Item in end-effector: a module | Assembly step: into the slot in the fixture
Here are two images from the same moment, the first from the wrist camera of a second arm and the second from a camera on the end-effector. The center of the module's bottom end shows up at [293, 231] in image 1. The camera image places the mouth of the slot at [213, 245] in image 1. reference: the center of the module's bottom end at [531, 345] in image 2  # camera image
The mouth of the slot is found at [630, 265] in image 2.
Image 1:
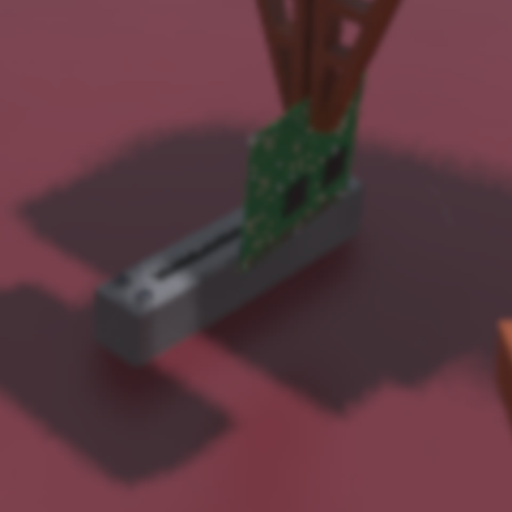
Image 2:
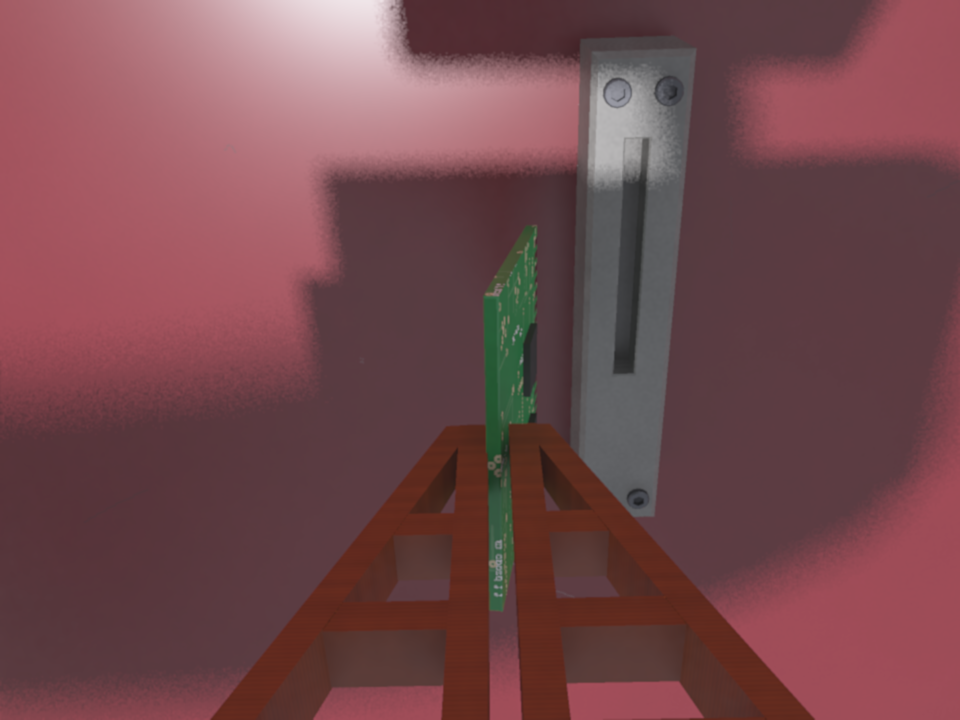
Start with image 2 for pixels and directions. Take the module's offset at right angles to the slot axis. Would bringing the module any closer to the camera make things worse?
No
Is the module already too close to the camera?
No
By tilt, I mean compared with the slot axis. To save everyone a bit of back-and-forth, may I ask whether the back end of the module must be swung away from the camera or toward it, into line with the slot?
Away
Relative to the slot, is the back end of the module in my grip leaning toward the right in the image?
No
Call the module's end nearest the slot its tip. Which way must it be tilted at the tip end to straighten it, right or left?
left
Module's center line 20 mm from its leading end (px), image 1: [302, 170]
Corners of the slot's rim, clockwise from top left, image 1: [149, 275], [261, 212], [272, 218], [160, 281]
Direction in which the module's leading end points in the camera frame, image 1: [-0.02, 0.71, 0.71]
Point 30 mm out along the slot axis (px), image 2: [668, 354]
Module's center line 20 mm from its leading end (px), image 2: [516, 392]
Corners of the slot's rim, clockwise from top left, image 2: [625, 139], [649, 138], [634, 374], [613, 374]
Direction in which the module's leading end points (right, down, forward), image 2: [0.16, -0.33, 0.93]
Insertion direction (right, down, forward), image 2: [0.01, -0.47, 0.88]
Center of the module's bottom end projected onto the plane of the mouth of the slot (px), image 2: [529, 325]
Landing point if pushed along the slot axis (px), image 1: [291, 256]
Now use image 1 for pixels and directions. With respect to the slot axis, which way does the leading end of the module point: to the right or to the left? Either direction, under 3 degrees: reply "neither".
neither
